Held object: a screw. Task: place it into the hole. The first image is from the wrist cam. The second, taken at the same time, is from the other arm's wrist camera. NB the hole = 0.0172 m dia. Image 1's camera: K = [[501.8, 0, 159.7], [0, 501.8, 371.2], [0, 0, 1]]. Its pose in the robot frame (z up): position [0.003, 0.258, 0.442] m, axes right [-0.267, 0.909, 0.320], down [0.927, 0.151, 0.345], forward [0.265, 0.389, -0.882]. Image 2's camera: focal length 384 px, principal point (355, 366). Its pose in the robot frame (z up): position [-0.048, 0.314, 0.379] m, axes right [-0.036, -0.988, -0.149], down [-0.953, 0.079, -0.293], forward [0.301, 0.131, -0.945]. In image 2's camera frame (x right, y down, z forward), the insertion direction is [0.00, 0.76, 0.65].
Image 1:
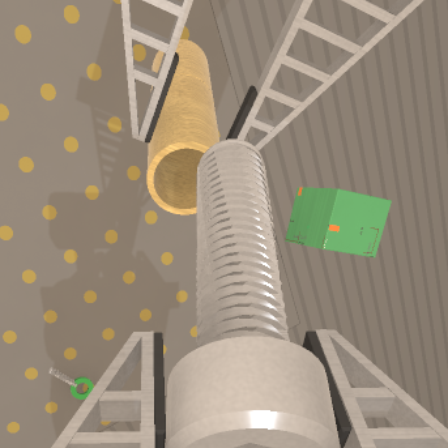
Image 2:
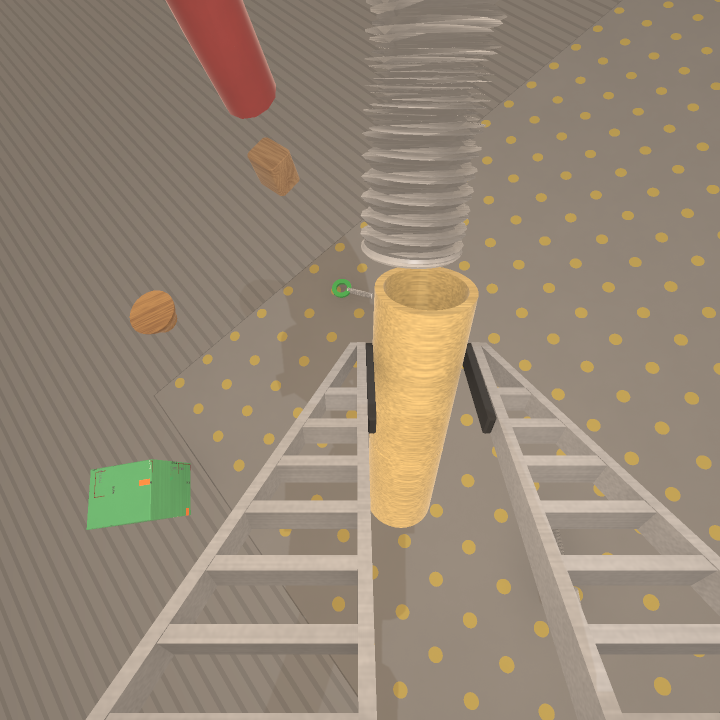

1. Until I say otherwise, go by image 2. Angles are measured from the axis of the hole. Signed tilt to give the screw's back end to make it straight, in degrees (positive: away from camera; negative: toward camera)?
-4°
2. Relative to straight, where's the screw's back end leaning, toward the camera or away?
It's leaning away from the camera.
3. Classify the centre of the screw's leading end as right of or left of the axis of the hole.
Left
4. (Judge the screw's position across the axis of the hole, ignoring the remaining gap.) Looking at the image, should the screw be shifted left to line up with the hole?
No
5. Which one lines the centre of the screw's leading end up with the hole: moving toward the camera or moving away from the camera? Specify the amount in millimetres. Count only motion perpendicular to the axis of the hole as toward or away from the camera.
Away, 13.4 mm
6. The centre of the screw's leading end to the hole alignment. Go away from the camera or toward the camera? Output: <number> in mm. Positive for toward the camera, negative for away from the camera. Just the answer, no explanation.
-13.4
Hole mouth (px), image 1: (185, 180)
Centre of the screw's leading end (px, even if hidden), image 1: (230, 169)
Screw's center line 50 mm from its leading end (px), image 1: (241, 328)
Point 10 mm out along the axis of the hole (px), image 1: (186, 200)
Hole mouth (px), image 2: (425, 287)
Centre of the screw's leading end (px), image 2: (410, 250)
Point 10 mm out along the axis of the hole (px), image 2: (432, 239)
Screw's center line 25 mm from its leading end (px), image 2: (432, 39)
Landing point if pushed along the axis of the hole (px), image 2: (403, 322)
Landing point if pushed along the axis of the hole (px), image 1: (226, 143)
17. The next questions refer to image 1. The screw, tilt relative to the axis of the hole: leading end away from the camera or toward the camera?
Toward
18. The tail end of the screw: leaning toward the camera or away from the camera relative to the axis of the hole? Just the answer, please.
Away
